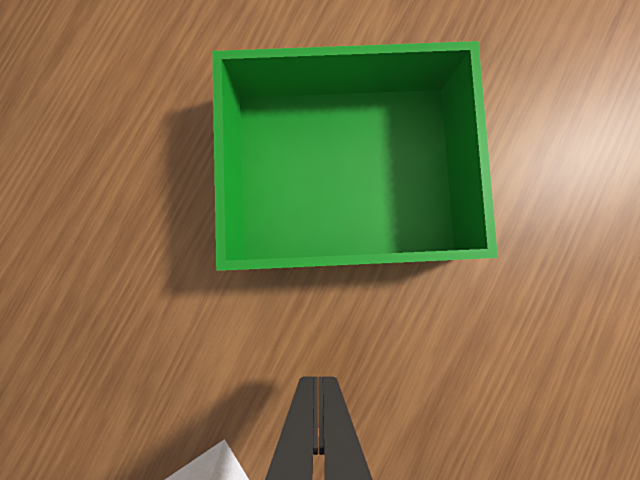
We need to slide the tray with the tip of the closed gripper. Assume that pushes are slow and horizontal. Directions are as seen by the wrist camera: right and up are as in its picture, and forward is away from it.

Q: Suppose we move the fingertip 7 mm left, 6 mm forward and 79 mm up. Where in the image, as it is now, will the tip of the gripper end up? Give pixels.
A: (302, 199)

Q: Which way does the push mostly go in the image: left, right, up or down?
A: up

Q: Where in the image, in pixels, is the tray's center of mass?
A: (346, 168)

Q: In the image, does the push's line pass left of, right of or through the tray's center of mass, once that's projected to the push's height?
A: Left of it

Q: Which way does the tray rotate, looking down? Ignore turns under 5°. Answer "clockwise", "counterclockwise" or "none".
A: clockwise
